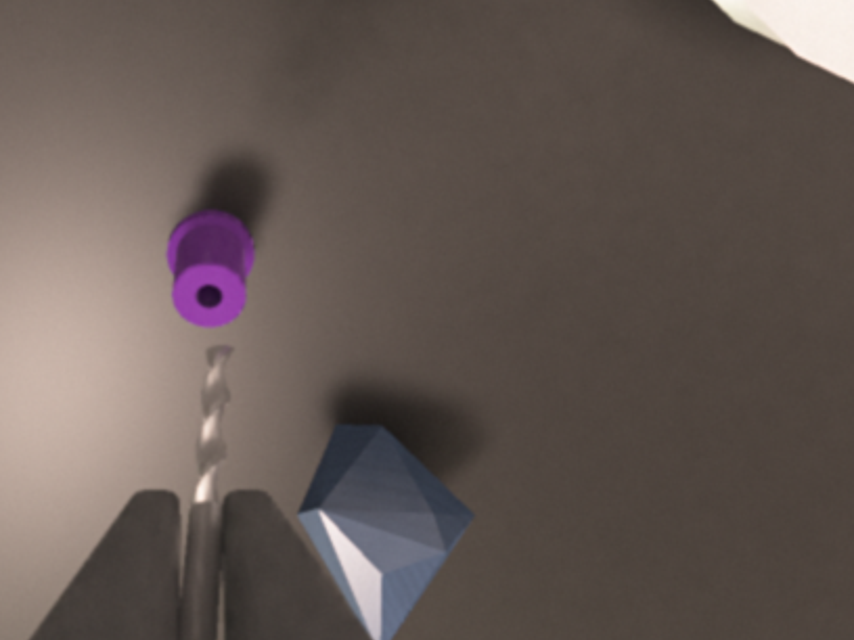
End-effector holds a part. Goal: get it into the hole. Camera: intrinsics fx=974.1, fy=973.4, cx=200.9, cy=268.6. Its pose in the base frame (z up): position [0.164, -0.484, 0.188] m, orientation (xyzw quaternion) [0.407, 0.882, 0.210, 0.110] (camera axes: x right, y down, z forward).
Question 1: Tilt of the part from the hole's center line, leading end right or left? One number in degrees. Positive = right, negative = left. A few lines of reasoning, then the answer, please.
Leading end at [219, 350]
50 mm back along its center line: [201, 583]
If it were straight, that would be at [217, 554]
The difference has a component of 15.5 px left
At about 7.57 px/mm, that's 15.5 / 7.57 = 2.0 mm
Its rear end leans asin(2.0 / 50) = 2° that way, so its leading end points right
Answer: 2

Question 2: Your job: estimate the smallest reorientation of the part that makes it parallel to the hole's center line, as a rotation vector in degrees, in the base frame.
[2, -6, 0]

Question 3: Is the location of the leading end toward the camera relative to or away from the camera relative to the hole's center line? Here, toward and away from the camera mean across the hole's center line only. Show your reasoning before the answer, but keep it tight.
Leading end at [219, 350], hole at [209, 296]
Gap along the axis ≈ 21.5 mm
Pushed straight in, it lands at [220, 291]
Its miss has a component of 4.9 px toward the camera
Scale that way ≈ 4.47 px/mm
Offset = 4.9 / 4.47 = 1.1 mm
Answer: toward

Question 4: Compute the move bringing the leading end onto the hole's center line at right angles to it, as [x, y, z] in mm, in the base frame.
[2.3, -1.0, 0.0]

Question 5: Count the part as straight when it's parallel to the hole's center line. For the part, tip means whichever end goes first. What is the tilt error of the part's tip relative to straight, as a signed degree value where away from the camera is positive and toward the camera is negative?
-6°

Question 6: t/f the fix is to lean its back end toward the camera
true

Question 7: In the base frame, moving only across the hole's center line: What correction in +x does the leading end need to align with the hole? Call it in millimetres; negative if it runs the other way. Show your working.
Move right ≈ -2.2 mm, along [-0.63, 0.77, 0.00]
Move away from the camera ≈ 1.1 mm, along [0.77, 0.63, 0.00]
x: -2.2 × -0.63 + 1.1 × 0.77 = 2.2 mm
Answer: 2.2

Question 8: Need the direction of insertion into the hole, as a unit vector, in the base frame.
[0.00, 0.00, -1.00]
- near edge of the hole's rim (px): [209, 284]
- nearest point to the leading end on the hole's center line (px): [207, 355]
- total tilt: 7°
